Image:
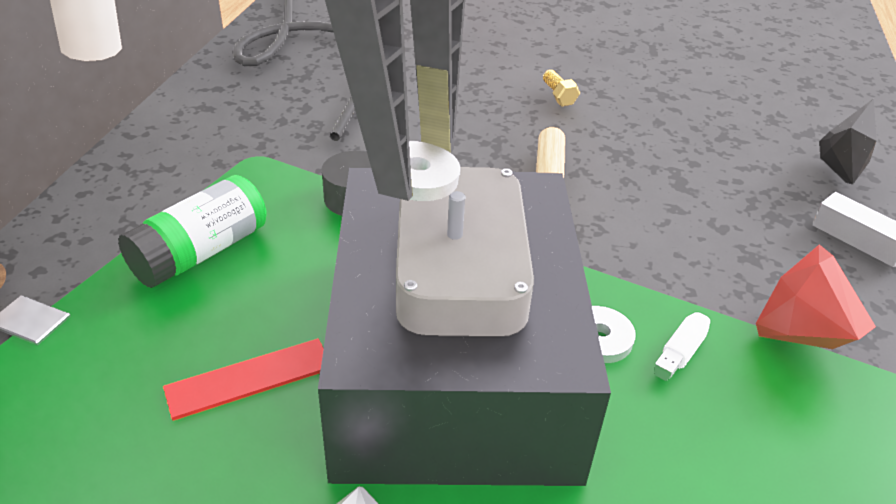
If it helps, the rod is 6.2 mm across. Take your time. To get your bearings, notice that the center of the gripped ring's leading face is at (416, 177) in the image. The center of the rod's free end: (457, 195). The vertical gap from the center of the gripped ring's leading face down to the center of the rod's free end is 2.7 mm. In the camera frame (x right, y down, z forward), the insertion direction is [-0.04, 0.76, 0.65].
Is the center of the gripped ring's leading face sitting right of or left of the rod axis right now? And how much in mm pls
Left, 15.5 mm
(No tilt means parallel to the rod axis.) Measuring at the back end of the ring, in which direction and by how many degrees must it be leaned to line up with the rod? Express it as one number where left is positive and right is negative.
+5.5°
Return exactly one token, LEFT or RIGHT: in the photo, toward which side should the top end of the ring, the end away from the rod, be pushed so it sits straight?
LEFT
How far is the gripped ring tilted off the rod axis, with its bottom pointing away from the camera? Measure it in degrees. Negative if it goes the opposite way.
-1.4
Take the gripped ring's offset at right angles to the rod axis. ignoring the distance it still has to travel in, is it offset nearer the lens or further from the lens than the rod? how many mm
further from the lens, 6.9 mm
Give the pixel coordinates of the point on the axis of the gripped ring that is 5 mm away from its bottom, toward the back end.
(418, 166)
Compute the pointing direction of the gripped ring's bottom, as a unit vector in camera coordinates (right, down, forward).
[-0.14, 0.77, 0.62]
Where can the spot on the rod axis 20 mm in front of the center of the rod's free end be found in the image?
(459, 150)
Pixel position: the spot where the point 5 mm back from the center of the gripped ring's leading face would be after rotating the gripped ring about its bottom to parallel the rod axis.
(416, 166)
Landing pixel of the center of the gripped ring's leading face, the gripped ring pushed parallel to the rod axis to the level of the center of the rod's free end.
(416, 182)
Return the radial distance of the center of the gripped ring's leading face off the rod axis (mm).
17.0 mm
